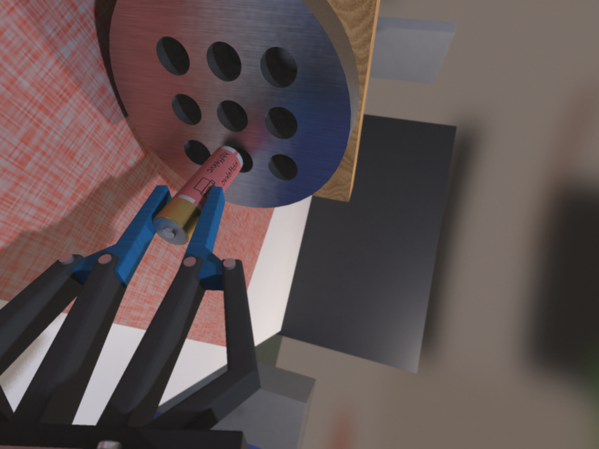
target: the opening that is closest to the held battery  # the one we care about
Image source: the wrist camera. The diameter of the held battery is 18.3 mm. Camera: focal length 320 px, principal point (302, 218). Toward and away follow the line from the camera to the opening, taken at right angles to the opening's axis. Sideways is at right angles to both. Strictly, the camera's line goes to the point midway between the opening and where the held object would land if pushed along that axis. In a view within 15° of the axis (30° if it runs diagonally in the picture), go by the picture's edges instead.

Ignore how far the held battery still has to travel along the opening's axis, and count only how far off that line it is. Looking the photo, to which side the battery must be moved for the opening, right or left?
Right

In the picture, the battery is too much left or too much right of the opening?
Too much left

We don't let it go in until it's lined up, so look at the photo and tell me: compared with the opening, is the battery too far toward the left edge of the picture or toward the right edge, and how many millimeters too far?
Toward the left edge, 4.9 mm

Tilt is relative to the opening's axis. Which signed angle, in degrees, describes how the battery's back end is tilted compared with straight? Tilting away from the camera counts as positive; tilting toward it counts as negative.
-2°
